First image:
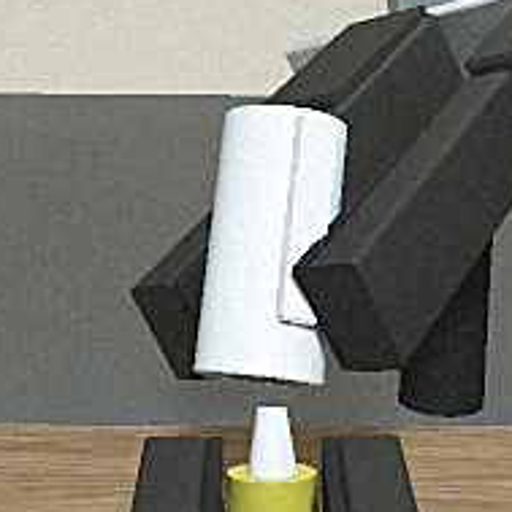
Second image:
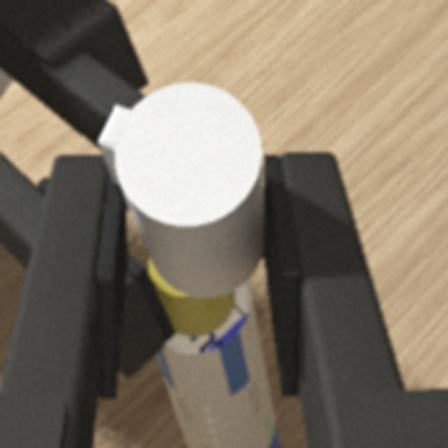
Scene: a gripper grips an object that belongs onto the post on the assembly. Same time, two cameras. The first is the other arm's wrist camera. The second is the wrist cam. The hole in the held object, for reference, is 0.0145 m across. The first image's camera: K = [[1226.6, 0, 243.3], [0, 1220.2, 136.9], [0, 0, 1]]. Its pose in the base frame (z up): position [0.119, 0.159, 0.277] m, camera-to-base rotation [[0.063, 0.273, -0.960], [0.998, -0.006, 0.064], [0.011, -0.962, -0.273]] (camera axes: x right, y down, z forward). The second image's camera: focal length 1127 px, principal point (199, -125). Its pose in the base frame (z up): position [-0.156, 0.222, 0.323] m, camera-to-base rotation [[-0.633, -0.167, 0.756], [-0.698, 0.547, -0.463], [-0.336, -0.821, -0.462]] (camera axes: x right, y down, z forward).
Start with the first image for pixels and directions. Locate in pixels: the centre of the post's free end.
(271, 409)
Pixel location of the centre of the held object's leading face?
(257, 379)
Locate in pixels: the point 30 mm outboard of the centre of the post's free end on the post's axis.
(269, 189)
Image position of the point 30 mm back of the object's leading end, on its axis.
(280, 173)
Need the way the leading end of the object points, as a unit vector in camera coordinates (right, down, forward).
[-0.11, 0.96, -0.25]
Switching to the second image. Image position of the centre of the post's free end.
(178, 233)
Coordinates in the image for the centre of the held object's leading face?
(206, 236)
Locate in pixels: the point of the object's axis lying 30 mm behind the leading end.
(192, 172)
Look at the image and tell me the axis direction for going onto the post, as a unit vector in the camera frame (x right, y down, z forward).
[0.12, 0.73, 0.67]
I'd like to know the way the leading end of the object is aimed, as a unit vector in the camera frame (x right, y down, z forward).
[0.07, 0.55, 0.84]
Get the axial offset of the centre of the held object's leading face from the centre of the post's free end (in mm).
3 mm
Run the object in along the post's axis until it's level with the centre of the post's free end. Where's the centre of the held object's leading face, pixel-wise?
(208, 246)
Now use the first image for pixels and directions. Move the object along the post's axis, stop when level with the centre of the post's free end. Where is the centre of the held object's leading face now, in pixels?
(258, 403)
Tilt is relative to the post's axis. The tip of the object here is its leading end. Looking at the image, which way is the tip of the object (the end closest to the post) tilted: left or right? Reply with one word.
left
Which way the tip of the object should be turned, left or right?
It should be turned to the right.
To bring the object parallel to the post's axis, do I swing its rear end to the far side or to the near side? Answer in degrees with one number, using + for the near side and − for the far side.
13
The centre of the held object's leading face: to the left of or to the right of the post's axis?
Left
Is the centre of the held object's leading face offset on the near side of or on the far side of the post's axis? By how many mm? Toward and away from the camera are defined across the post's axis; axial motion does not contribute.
Far side, 5 mm
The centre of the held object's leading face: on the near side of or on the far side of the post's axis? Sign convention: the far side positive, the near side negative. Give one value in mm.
5
